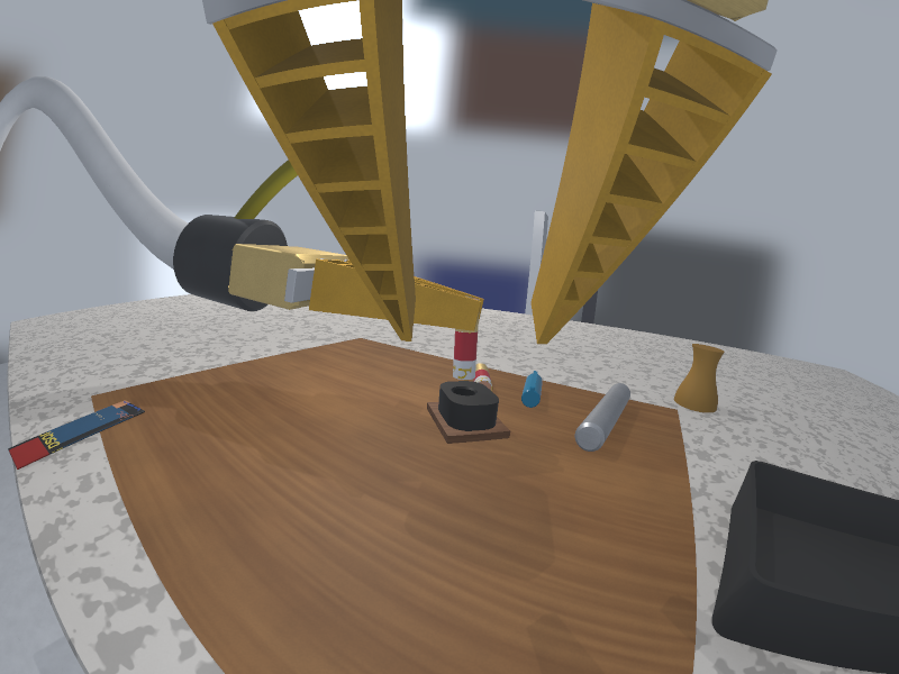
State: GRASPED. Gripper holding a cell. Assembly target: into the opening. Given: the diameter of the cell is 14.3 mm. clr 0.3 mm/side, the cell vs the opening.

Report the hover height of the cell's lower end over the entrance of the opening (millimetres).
9.4
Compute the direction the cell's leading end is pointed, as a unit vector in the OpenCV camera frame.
[-0.04, 0.98, 0.21]
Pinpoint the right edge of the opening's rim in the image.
[475, 391]
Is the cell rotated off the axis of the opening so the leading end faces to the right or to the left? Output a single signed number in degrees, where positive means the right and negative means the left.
2
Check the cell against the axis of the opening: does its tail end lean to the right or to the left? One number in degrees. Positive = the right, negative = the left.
-2
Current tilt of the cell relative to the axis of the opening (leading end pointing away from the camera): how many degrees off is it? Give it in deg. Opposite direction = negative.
0
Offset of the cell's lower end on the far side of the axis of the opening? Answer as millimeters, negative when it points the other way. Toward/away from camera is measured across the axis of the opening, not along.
0.1
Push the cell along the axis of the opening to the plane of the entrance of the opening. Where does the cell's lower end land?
[462, 390]
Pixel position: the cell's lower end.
[463, 376]
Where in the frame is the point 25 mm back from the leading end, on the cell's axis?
[466, 338]
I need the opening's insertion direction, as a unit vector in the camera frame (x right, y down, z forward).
[-0.08, 0.97, 0.22]
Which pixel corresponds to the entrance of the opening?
[464, 390]
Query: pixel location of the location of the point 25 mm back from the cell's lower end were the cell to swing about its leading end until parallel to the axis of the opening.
[467, 338]
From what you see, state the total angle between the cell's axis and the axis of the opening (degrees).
2
